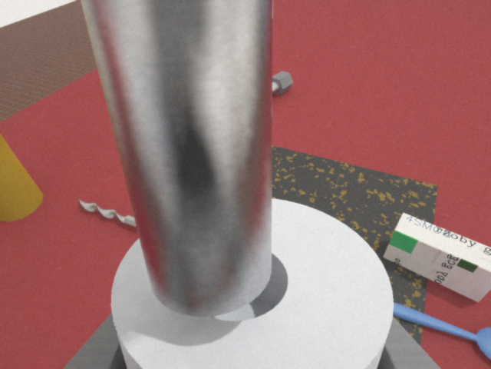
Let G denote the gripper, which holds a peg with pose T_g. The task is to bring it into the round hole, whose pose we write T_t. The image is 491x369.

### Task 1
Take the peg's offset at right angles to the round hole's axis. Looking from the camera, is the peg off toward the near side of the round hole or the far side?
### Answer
Near side
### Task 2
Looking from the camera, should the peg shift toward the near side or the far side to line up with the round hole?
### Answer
Far side
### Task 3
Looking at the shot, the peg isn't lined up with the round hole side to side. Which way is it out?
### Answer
Left
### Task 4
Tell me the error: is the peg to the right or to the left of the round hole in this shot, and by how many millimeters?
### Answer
To the left, 3.6 millimeters
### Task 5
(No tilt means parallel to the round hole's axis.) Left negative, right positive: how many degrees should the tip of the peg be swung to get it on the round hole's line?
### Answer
-2.1°
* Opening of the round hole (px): (235, 276)
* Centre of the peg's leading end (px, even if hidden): (212, 274)
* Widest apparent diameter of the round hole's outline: 105 px
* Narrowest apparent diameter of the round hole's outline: 77 px
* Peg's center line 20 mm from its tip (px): (197, 145)
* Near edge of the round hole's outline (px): (239, 320)
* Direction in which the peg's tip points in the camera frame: [0.04, 0.88, 0.47]
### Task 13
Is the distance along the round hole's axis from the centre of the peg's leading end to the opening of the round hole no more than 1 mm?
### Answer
No
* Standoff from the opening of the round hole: 5.3 mm
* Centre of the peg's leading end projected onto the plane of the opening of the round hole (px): (214, 300)
